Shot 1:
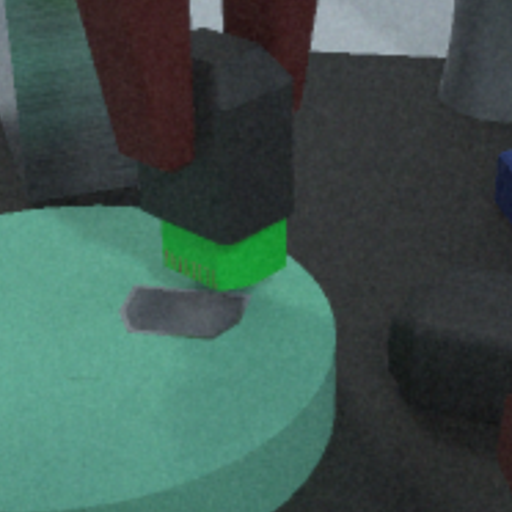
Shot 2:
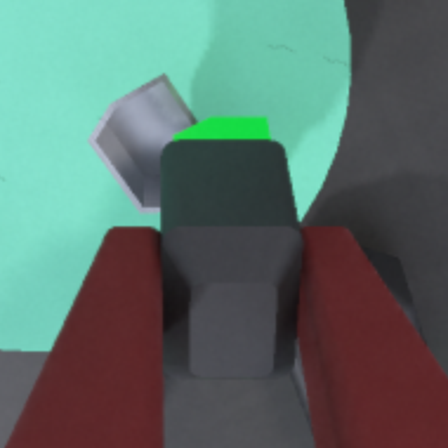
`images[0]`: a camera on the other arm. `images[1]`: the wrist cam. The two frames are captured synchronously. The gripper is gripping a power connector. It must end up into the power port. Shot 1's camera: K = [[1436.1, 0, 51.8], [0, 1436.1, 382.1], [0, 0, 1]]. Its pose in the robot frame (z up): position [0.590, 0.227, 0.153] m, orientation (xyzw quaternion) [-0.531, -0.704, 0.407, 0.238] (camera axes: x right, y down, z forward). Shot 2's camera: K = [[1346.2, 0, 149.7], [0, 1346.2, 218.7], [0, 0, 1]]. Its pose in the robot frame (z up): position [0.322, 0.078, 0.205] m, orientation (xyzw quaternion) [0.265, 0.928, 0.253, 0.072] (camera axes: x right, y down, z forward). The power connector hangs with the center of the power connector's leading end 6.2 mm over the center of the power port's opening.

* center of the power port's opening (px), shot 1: [181, 312]
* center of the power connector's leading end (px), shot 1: [218, 264]
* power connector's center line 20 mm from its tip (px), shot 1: [214, 165]
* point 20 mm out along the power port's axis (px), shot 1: [175, 215]
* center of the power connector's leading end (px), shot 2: [218, 175]
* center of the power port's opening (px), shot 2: [157, 153]
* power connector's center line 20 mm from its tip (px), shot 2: [224, 242]
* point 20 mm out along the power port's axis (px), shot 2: [158, 217]
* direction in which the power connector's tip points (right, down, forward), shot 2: [0.00, -0.50, 0.87]
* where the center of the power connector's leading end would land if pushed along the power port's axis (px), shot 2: [216, 157]
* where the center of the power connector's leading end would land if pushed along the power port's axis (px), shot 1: [219, 293]

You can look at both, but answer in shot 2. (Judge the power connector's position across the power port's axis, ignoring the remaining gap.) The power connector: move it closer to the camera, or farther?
Closer

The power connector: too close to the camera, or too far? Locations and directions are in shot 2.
Too far

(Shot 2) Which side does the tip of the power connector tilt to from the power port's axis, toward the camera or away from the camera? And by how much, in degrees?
1 degree away

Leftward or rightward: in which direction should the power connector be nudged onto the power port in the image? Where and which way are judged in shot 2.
Leftward

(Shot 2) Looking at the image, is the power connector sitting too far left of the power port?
No

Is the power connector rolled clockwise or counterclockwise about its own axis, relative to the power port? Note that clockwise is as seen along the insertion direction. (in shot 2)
clockwise

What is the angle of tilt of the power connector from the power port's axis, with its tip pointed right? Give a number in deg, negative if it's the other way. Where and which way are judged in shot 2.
0
